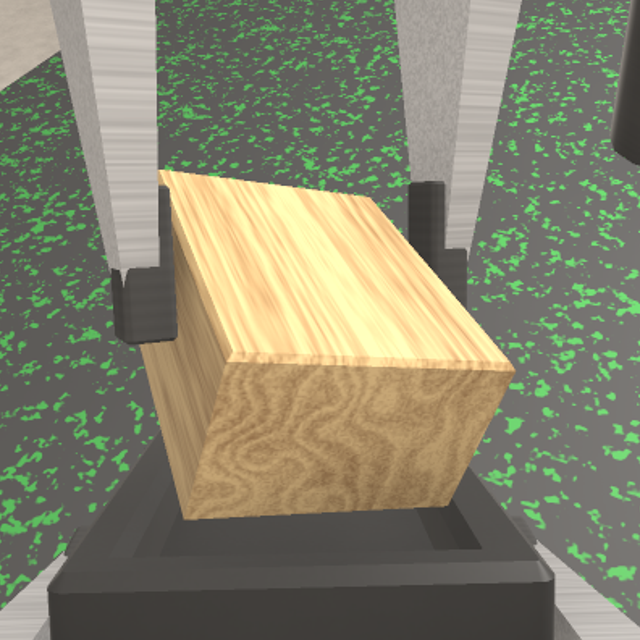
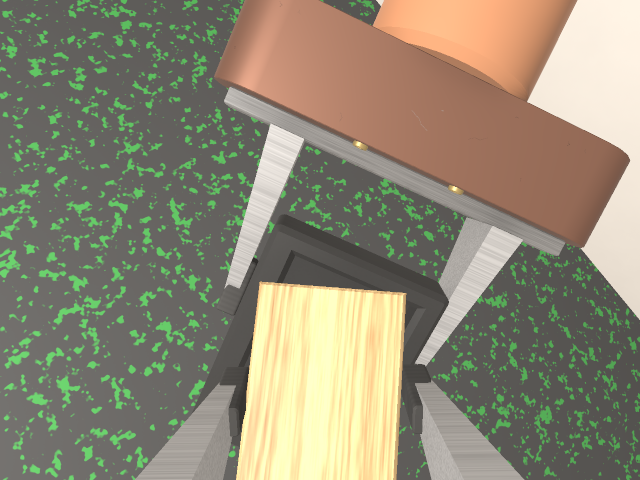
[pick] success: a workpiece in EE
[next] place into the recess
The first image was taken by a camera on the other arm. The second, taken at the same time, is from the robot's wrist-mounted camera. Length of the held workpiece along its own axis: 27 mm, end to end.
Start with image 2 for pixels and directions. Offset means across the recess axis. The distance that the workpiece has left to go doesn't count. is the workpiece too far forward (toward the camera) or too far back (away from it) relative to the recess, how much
too far back, 1 mm
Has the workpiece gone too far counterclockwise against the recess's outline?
Yes
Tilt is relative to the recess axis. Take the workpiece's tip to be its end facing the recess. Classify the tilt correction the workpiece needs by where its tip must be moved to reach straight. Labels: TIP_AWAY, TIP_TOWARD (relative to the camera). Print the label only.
TIP_TOWARD
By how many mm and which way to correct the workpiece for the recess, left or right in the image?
3 mm left
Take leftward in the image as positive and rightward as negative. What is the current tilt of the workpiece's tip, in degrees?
-5°
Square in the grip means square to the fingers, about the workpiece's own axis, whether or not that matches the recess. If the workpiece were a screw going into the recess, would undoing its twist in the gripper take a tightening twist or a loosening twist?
It would take a loosening twist of 6 degrees.
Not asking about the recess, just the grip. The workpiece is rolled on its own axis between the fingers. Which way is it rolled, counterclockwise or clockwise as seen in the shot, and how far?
Clockwise, 6°
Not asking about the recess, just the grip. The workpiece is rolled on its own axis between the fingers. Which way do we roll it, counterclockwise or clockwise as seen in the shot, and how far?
Counterclockwise, 6°
